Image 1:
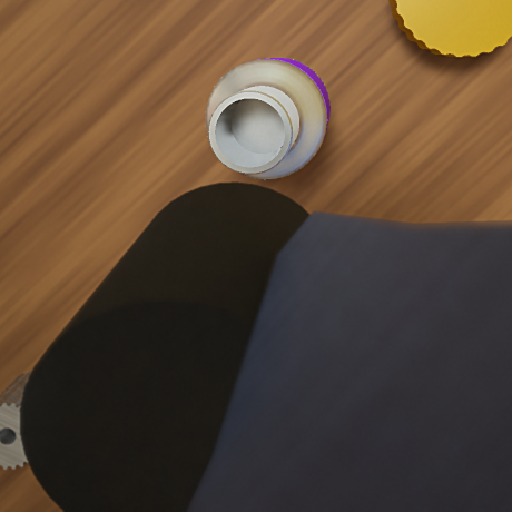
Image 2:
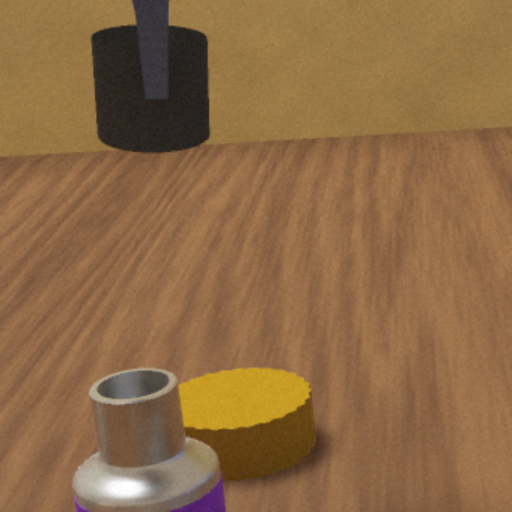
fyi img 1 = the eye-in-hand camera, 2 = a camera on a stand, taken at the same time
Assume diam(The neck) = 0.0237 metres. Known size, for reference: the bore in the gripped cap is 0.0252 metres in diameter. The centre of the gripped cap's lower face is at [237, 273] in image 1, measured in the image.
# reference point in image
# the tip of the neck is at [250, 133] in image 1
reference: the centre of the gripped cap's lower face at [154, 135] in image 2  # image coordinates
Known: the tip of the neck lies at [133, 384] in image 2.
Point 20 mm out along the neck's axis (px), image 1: [233, 147]
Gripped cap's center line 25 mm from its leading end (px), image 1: [176, 433]
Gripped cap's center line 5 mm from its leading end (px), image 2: [153, 116]
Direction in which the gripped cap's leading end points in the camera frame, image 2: [-0.06, 0.90, 0.43]
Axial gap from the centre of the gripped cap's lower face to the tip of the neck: 67.2 mm
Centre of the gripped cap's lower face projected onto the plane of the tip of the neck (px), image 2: [187, 377]
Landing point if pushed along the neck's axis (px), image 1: [291, 164]
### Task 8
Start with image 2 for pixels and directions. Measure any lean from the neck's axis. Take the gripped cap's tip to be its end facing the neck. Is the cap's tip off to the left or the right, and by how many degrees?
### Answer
The left, 5°
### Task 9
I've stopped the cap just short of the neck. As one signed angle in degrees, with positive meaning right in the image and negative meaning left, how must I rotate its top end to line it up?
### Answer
-5°
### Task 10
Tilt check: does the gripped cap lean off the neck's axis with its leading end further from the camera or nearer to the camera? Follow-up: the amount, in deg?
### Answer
Further, 7 deg
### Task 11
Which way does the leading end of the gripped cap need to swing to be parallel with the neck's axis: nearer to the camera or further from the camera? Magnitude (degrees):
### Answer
Nearer, 7 deg
